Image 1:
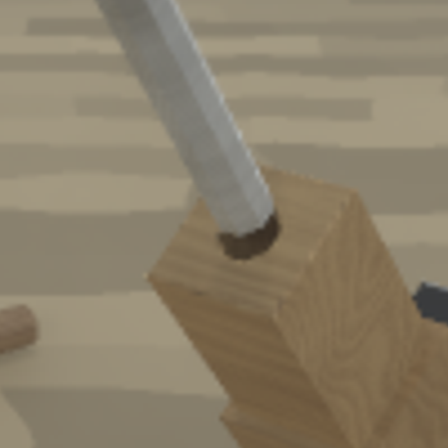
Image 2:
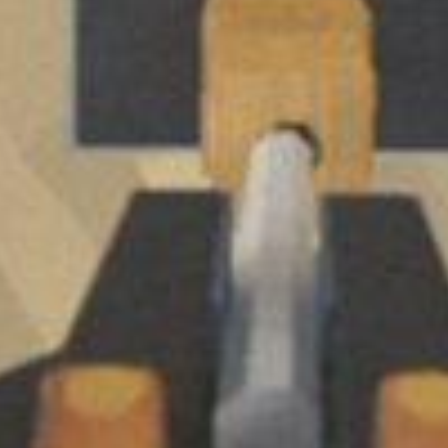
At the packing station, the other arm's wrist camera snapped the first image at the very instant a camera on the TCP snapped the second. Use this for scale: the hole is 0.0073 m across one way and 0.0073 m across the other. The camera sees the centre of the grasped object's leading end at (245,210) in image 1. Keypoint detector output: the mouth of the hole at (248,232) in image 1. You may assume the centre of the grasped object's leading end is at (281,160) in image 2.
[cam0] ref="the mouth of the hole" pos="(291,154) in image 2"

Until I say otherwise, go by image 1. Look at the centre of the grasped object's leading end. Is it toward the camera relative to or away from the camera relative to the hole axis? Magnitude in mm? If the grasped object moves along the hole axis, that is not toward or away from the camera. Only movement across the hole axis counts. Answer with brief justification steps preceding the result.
Image 1: tip at (245,210), hole at (248,232)
Image 2: tip at (281,160), hole at (291,154)
Let g be the gap along the axis, d the offset away from image 1's camera, and s the offset to the right in image 1
s ≈ 0.9 mm
In image 1 it looks 2.3 mm out along the axis: 0.69 g + 0.73 d = 2.3
In image 2 it looks -1.2 mm across the axis (right is positive): -0.66 d - 0.75 s = -1.2
Solving: g = 2.5 mm, d = 0.8 mm
=> 0.8 mm away
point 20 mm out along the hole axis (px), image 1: (183,123)
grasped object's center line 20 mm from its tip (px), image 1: (185,96)
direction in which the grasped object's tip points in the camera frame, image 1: [0.39, 0.57, 0.72]
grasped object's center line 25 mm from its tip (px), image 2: (278,219)
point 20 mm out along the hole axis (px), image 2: (296,202)
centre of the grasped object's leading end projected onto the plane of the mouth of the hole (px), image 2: (281,154)
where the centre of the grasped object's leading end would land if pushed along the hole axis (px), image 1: (253,224)
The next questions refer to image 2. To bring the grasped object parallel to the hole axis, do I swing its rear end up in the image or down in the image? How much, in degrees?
1 deg down
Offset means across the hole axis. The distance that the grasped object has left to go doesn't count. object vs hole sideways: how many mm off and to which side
1.2 mm, left
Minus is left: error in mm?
-1.2 mm
